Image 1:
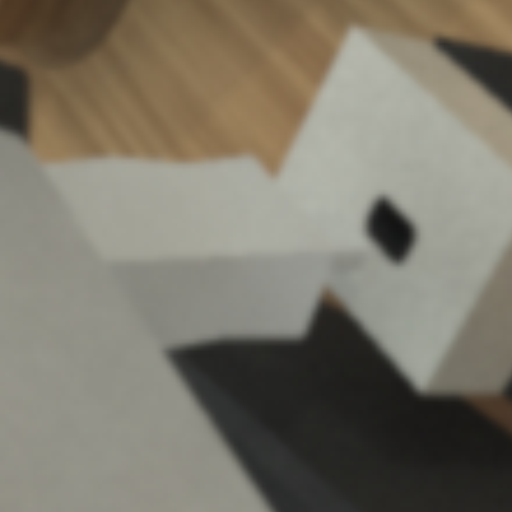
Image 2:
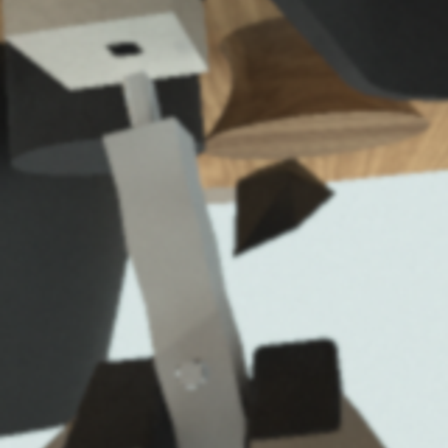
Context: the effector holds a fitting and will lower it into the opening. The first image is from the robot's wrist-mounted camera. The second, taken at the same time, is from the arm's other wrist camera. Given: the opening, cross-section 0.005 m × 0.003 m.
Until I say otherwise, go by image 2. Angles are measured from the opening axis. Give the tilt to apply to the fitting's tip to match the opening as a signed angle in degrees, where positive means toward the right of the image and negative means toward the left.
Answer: +8°
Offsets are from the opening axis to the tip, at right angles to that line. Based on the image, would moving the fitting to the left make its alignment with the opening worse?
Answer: No
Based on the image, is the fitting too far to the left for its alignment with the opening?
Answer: No
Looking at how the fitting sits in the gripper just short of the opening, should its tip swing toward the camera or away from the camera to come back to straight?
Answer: Its tip should swing 2° toward the camera.
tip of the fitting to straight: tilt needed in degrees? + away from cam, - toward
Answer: -2°
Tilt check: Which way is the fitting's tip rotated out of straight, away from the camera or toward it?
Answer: The tip is rotated 2° away from the camera.
